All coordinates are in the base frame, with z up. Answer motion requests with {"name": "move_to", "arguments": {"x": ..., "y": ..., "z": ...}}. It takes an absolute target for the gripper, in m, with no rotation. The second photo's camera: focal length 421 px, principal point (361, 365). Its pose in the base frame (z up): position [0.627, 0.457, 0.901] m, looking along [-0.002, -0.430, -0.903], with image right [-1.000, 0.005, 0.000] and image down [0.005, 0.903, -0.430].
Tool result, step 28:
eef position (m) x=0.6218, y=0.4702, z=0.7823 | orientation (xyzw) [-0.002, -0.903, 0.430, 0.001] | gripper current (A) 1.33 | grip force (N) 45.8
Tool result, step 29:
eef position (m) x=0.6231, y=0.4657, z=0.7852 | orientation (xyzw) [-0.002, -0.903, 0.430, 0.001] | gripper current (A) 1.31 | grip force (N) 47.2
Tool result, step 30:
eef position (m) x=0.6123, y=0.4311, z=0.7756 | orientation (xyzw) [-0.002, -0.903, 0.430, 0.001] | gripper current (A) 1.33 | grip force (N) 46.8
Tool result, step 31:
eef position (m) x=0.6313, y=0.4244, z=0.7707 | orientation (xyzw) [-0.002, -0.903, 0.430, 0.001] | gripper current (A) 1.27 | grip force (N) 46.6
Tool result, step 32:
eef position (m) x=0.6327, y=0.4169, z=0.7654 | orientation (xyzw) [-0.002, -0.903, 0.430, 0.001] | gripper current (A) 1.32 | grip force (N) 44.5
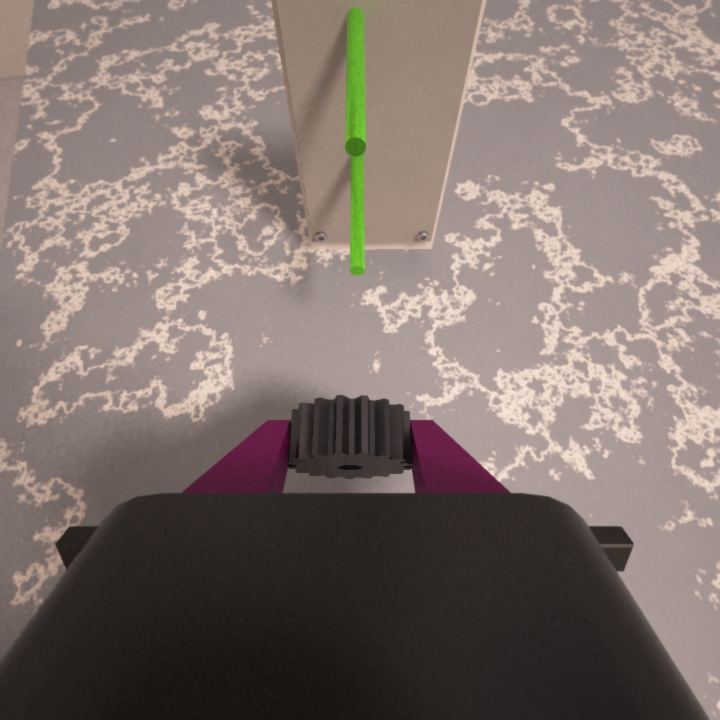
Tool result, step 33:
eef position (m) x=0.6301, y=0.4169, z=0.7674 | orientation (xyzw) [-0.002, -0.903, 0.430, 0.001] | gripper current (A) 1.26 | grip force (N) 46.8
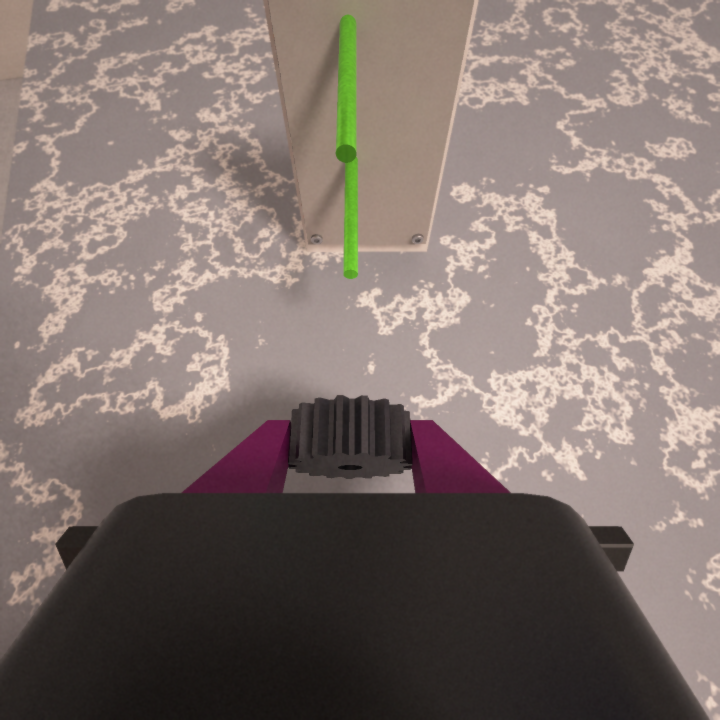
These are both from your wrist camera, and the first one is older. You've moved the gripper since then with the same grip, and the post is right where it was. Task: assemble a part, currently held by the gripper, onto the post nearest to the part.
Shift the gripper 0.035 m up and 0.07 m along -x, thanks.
{"name": "move_to", "arguments": {"x": 0.5601, "y": 0.4169, "z": 0.8024}}
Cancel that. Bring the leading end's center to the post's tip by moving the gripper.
{"name": "move_to", "arguments": {"x": 0.6305, "y": 0.3596, "z": 0.7680}}
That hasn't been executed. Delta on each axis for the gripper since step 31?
x=-0.0012, y=-0.0075, z=-0.0033
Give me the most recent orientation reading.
[-0.002, -0.903, 0.430, 0.001]
